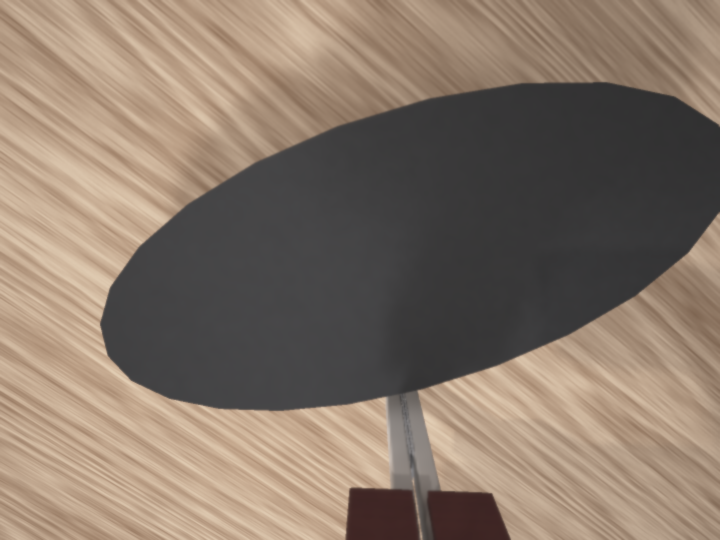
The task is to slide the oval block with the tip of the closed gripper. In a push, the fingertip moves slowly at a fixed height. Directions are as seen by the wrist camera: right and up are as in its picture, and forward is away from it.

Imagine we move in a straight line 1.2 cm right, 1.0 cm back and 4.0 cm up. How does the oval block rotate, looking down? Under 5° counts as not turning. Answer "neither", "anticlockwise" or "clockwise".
anticlockwise

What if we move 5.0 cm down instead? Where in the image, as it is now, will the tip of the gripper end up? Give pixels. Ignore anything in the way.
(399, 516)

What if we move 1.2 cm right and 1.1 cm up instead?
(430, 367)
